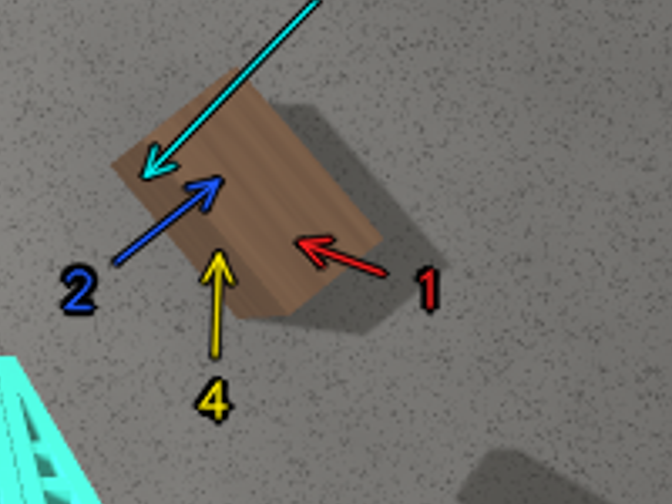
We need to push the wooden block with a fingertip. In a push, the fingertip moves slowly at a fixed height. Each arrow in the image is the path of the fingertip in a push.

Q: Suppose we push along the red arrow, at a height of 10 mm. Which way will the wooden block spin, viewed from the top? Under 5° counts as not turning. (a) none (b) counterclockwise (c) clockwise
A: a
